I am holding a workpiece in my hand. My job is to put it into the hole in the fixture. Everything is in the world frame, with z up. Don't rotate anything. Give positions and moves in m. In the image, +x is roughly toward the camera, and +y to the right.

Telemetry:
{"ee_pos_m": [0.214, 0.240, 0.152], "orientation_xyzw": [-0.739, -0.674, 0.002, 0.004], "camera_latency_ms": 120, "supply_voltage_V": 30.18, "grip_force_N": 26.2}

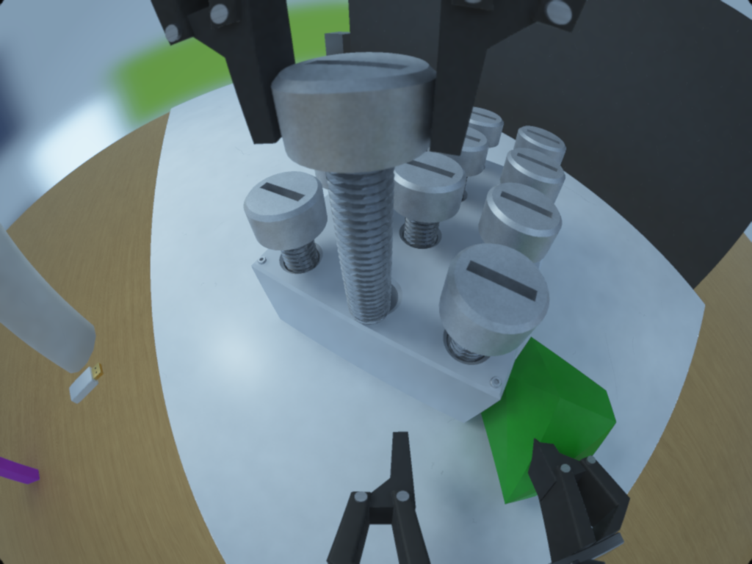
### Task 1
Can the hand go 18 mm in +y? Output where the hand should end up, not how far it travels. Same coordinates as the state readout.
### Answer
[0.214, 0.258, 0.152]
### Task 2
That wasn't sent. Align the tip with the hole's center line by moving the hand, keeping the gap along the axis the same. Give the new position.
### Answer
[0.205, 0.243, 0.152]
